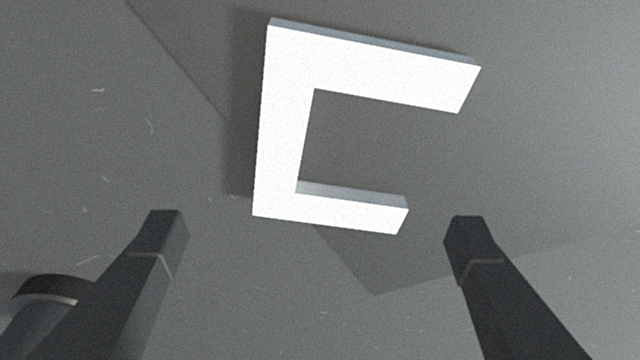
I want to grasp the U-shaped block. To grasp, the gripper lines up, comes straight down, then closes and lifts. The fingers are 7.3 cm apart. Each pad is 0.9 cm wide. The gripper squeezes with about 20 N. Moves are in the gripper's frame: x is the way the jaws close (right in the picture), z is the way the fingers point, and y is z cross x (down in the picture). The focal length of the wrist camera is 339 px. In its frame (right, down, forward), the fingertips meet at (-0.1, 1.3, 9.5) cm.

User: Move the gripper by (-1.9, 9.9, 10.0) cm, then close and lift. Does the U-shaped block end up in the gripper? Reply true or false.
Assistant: false

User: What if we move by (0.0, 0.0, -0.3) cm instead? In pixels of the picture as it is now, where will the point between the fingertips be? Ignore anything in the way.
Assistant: (316, 235)

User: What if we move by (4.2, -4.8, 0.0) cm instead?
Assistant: (540, 60)

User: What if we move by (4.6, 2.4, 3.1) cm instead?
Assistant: (433, 209)

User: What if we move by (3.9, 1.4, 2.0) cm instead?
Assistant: (428, 213)
